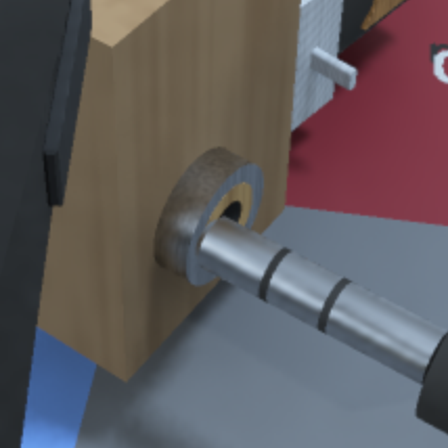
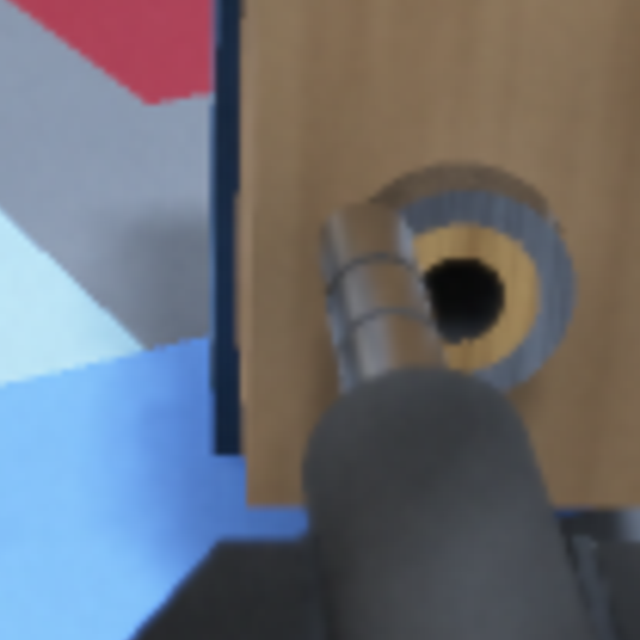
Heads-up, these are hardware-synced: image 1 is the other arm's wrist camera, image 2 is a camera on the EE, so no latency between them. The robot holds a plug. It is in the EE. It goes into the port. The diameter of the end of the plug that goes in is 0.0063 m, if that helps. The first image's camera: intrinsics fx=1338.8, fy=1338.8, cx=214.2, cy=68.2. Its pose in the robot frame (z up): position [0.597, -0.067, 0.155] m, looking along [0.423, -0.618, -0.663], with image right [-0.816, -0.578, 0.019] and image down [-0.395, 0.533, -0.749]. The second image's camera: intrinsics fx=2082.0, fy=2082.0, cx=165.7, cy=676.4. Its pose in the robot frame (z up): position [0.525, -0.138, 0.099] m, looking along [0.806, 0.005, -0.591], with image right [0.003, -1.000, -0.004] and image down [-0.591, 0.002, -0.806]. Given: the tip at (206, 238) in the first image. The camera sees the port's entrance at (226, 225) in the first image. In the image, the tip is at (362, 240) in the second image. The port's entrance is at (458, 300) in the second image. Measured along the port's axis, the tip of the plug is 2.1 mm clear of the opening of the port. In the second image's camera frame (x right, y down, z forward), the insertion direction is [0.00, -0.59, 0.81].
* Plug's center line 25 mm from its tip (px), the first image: (402, 340)
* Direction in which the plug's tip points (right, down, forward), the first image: [-0.83, -0.38, 0.41]
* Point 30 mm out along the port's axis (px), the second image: (515, 532)
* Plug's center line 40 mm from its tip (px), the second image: (439, 567)
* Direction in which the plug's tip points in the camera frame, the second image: [-0.02, -0.59, 0.81]
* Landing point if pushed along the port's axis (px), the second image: (359, 227)
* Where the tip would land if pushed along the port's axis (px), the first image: (191, 230)
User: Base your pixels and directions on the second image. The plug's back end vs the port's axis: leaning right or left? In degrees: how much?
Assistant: Right, 1°
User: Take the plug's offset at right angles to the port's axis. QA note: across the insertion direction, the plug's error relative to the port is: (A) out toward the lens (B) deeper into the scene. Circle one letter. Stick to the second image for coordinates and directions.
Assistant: A
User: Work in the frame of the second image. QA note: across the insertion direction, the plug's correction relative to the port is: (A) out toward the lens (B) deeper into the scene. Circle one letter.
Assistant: B
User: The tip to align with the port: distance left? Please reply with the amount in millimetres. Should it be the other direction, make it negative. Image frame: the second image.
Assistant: -5.5
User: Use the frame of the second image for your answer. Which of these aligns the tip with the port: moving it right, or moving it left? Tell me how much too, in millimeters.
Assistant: Right, 5.5 mm
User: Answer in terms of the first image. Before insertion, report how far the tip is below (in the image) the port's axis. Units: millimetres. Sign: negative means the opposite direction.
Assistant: 2.5
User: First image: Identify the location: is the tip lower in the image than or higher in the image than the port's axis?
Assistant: Lower
